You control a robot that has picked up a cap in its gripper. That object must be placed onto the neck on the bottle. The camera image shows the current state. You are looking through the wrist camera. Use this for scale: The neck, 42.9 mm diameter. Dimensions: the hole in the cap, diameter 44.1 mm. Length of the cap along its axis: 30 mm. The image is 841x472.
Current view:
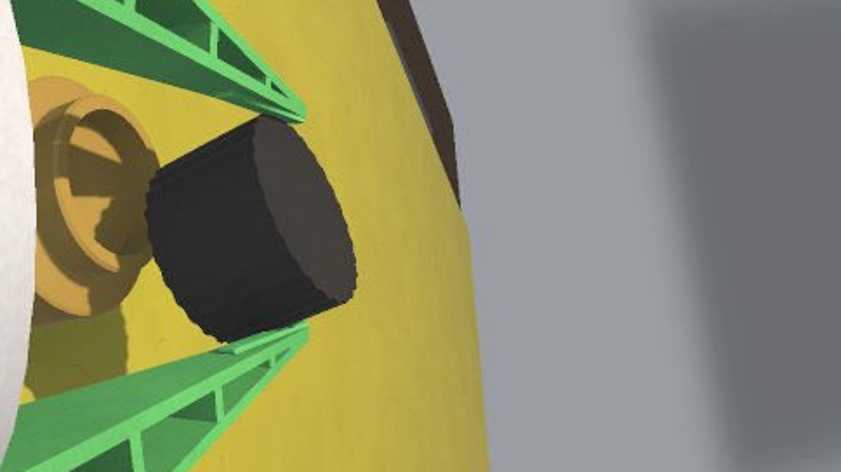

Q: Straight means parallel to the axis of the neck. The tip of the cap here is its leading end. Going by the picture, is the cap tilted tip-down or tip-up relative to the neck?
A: tip-down
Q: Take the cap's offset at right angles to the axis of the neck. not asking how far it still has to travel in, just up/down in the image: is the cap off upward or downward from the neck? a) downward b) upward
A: a
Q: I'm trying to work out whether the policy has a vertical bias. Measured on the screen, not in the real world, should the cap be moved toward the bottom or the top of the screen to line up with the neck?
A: Top
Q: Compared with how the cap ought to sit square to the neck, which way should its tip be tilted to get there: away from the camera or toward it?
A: Away from the camera
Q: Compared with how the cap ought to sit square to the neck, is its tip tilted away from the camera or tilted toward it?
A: Toward it
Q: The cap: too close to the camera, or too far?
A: Too far
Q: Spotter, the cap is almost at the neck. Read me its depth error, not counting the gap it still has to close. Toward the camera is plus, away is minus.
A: -15.3 mm
